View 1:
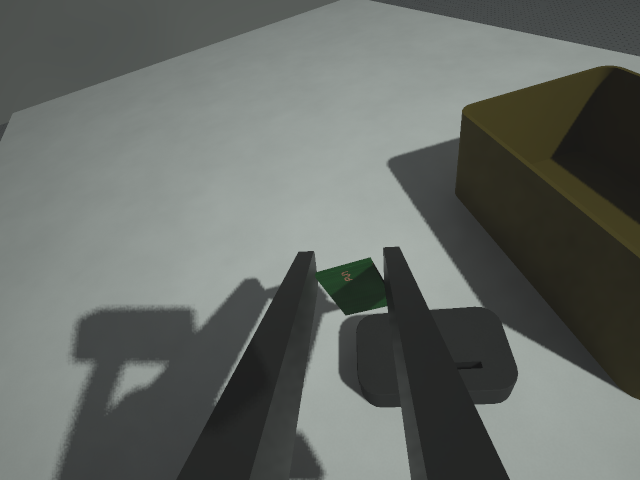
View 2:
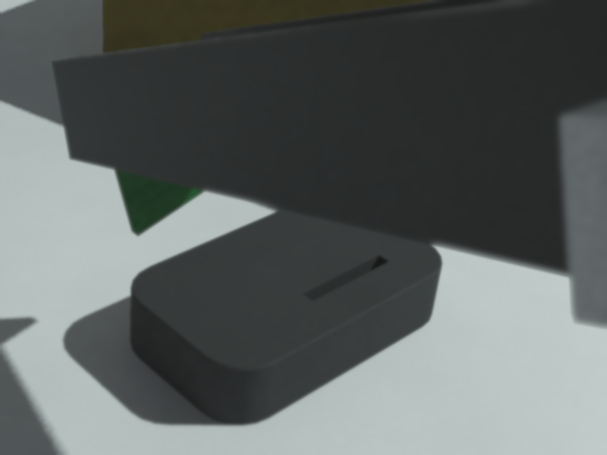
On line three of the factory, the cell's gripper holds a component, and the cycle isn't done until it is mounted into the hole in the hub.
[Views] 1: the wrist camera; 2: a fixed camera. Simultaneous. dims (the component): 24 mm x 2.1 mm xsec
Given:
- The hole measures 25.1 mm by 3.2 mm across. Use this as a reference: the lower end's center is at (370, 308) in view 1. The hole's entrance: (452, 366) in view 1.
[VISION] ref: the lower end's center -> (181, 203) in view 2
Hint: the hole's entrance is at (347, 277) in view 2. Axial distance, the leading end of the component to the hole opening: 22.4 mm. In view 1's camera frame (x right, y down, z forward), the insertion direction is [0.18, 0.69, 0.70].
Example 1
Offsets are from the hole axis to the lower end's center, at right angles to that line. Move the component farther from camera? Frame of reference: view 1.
No
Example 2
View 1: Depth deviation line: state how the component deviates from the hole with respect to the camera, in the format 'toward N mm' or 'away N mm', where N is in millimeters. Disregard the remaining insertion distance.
away 15 mm
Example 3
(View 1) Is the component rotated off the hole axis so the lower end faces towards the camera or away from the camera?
Away
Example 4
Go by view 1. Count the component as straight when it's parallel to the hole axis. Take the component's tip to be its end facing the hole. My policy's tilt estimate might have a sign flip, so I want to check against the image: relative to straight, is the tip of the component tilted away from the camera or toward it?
The tip is tilted away from the camera.
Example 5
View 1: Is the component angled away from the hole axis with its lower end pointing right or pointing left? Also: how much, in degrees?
Right, 14.8°
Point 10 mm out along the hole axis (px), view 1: (454, 355)
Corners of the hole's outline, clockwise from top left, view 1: (423, 364), (481, 361), (482, 368), (424, 370)
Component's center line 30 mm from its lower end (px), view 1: (343, 269)
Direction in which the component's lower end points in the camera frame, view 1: [0.43, 0.63, 0.64]
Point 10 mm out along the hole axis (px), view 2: (352, 240)
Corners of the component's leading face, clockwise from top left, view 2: (131, 232), (222, 171), (228, 176), (138, 237)
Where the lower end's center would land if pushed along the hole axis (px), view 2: (178, 291)
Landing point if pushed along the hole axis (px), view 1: (374, 333)
